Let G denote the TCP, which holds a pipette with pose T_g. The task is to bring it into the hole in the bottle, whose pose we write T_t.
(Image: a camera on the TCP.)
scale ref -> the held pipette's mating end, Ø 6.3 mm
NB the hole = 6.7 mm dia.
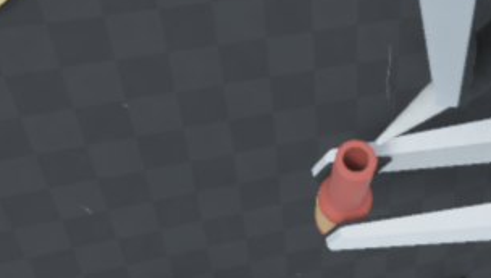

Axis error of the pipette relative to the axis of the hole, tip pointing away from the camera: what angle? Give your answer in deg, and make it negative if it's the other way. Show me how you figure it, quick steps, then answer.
Tip at (378, 142)
30 mm back along its center line: (447, 88)
If it were straight, that would be at (398, 86)
The difference has a component of 16.8 px away from the camera
At about 5.05 px/mm, that's 16.8 / 5.05 = 3.3 mm
Its rear end leans asin(3.3 / 30) = 6° that way, so its tip points towards the camera
Answer: -6
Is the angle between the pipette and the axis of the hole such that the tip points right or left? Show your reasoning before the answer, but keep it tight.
Tip at (378, 142)
30 mm back along its center line: (447, 88)
If it were straight, that would be at (398, 86)
The difference has a component of 48.2 px right
At about 5.55 px/mm, that's 48.2 / 5.55 = 8.7 mm
Its rear end leans asin(8.7 / 30) = 17° that way, so its tip points left
Answer: Left
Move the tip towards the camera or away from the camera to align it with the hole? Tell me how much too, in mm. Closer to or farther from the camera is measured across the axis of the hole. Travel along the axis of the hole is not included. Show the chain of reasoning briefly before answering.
Tip at (378, 142), hole at (355, 159)
Gap along the axis ≈ 23.1 mm
Pushed straight in, it lands at (367, 173)
Its miss has a component of 9.3 px towards the camera
Scale that way ≈ 3.84 px/mm
Offset = 9.3 / 3.84 = 2.4 mm
Answer: Away, 2.4 mm
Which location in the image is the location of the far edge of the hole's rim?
(359, 147)
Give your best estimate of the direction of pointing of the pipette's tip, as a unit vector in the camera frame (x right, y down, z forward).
[-0.46, 0.29, 0.84]
